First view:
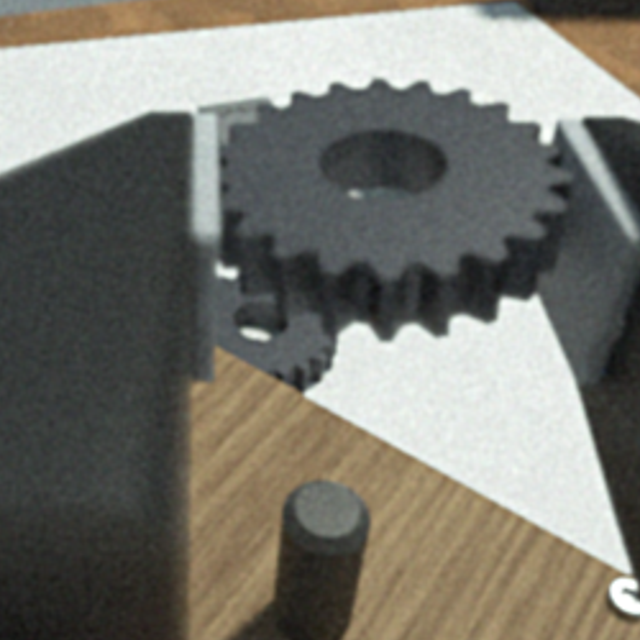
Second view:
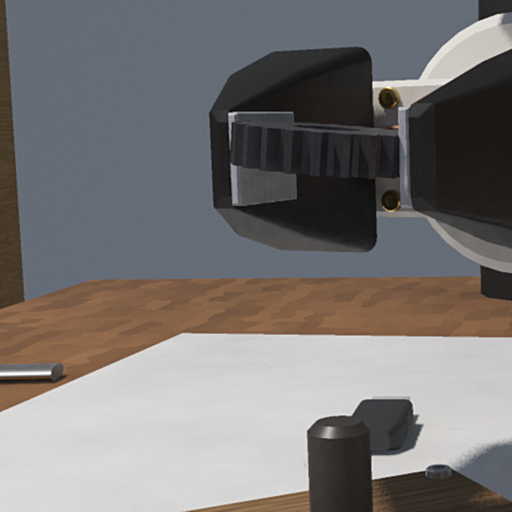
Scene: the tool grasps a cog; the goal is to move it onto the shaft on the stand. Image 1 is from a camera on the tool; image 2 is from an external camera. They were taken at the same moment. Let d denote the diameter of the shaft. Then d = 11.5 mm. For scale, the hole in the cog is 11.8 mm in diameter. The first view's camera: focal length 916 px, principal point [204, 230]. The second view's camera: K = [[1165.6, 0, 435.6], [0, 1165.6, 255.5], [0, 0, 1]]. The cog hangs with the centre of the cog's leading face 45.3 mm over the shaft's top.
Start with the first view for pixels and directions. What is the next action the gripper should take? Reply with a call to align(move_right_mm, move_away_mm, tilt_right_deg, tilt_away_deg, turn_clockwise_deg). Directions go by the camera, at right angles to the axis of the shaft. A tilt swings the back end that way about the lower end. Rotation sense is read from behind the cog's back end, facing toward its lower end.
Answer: align(-0.8, -0.3, 6, 2, 0)
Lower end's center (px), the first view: [380, 223]
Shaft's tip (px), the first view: [327, 508]
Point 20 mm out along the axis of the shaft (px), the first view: [344, 400]
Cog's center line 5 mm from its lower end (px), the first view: [382, 180]
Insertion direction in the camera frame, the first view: [-0.02, 0.80, 0.60]
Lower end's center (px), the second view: [325, 168]
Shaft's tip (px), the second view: [338, 421]
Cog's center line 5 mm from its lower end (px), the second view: [326, 139]
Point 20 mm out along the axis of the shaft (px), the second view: [334, 311]
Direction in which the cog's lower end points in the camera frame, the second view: [-0.07, 0.99, 0.15]
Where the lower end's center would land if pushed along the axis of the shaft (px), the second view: [334, 420]
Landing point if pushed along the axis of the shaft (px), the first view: [334, 508]
